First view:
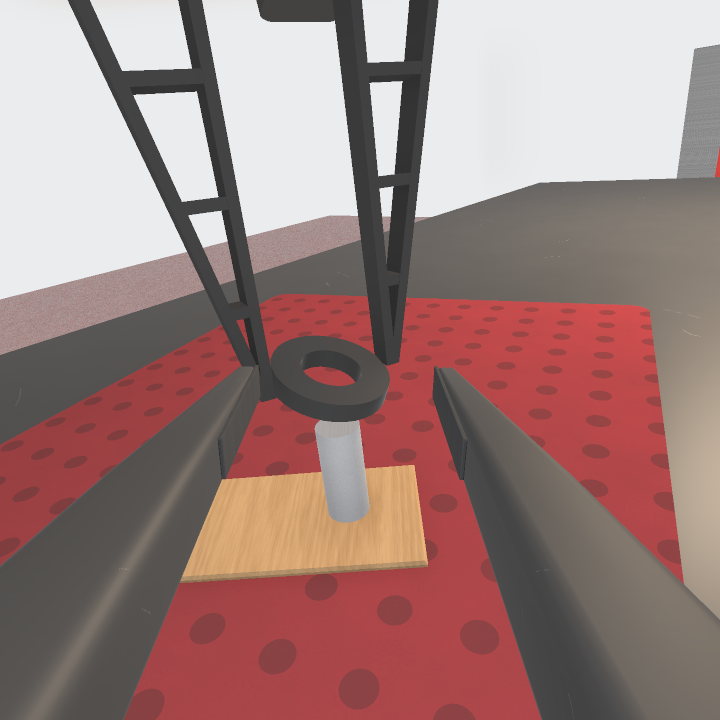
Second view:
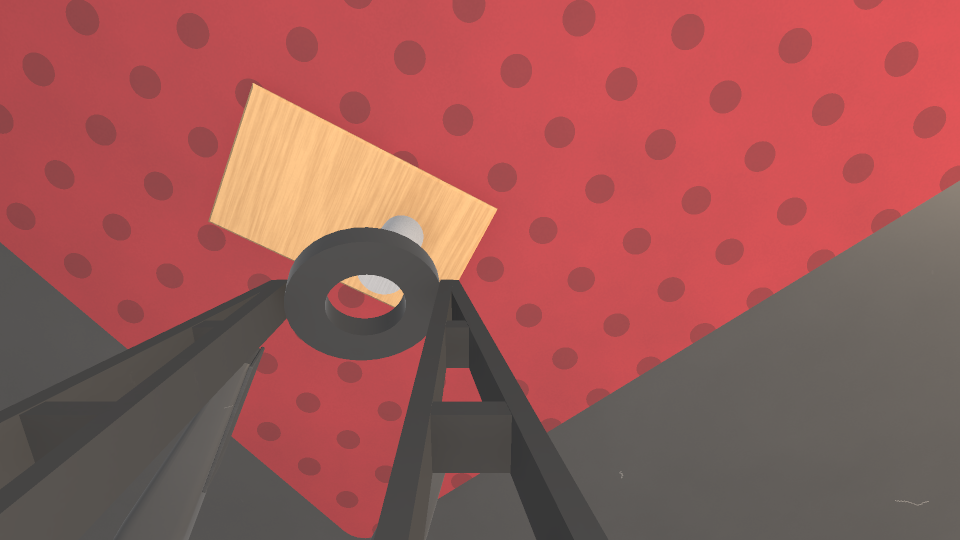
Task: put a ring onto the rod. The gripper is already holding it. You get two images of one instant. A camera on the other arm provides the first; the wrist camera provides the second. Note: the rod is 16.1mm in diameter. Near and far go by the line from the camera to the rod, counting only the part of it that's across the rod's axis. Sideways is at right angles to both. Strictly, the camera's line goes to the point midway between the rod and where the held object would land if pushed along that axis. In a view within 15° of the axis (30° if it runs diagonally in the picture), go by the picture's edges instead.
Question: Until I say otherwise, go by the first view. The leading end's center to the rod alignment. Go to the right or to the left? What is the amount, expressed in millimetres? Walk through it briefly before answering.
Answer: Leading end at (327, 384), rod at (337, 425)
Gap along the axis ≈ 16.6 mm
Pushed straight on, it lands at (333, 425)
Its miss has a component of 3.3 px to the left
Scale that way ≈ 2.81 px/mm
Offset = 3.3 / 2.81 = 1.2 mm
So: 1.2 mm right
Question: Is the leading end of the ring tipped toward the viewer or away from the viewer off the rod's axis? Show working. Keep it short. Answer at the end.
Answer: Leading end at (327, 384)
10 mm back along its center line: (333, 359)
If it were straight, that would be at (323, 357)
The difference has a component of 2.1 px toward the viewer
At about 1.16 px/mm, that's 2.1 / 1.16 = 1.8 mm
Its tail end leans asin(1.8 / 10) = 10° that way, so its leading end points away from the viewer
So: Away
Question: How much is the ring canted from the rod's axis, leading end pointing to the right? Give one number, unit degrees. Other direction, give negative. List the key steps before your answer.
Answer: Leading end at (327, 384)
10 mm back along its center line: (333, 359)
If it were straight, that would be at (323, 357)
The difference has a component of 8.7 px to the right
At about 2.99 px/mm, that's 8.7 / 2.99 = 2.9 mm
Its tail end leans asin(2.9 / 10) = 17° that way, so its leading end points to the left
So: -17
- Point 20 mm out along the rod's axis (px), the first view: (329, 375)
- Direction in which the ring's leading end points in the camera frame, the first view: [-0.21, 0.83, 0.52]
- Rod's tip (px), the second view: (382, 270)
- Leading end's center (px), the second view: (366, 289)
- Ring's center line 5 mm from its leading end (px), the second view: (366, 301)
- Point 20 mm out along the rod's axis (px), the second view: (367, 297)
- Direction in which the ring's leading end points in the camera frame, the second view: [-0.20, -0.59, 0.79]
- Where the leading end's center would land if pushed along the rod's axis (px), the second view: (378, 268)
